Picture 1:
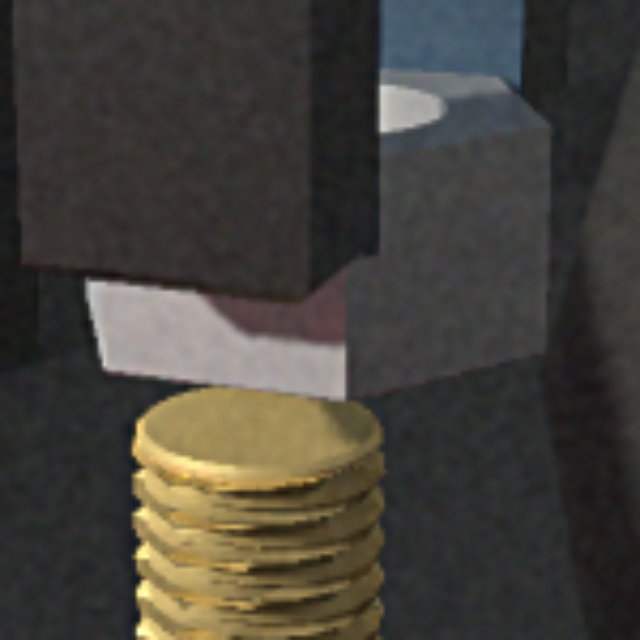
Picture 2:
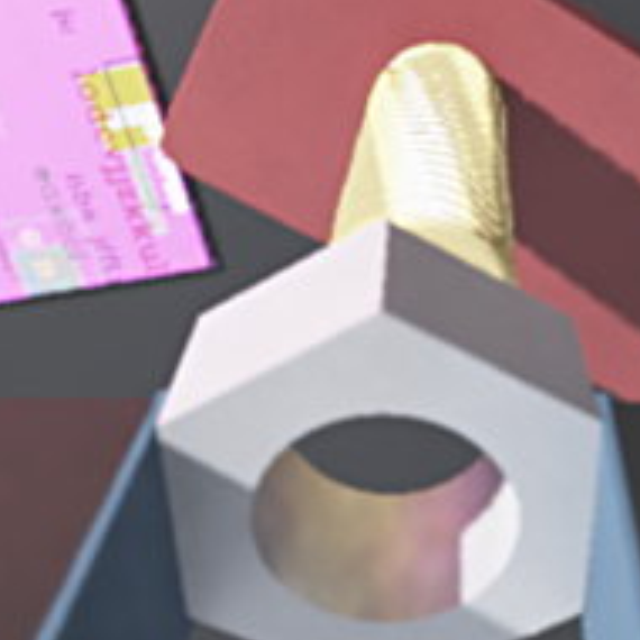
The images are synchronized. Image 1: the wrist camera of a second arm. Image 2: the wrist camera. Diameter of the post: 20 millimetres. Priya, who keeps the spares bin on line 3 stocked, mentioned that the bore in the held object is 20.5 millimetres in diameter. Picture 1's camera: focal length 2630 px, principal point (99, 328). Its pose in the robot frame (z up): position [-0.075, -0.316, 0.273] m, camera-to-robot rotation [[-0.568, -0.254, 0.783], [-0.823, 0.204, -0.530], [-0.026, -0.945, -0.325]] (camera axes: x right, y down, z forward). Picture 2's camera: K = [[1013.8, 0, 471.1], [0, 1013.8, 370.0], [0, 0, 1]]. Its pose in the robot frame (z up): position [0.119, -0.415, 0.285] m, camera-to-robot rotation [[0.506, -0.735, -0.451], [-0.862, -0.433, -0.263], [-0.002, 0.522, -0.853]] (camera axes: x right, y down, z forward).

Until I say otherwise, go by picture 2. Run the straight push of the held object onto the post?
Not yet. Swing the held object's tail end 2° to the left, pivoting on its leading end. Move the held object 1.4 mm to the right and 5.1 mm nearer to the camera. Then guide it straight on.
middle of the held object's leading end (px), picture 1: (307, 328)
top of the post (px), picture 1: (258, 423)
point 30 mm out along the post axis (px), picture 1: (256, 46)
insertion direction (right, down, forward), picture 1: [0.03, 0.95, 0.32]
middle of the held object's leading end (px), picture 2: (390, 405)
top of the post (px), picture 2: (417, 311)
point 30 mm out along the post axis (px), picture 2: (397, 510)
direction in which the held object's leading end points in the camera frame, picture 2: [-0.04, -0.51, 0.86]
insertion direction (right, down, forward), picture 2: [0.00, -0.52, 0.85]
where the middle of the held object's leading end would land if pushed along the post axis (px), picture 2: (397, 354)
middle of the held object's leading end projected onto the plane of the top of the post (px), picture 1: (307, 440)
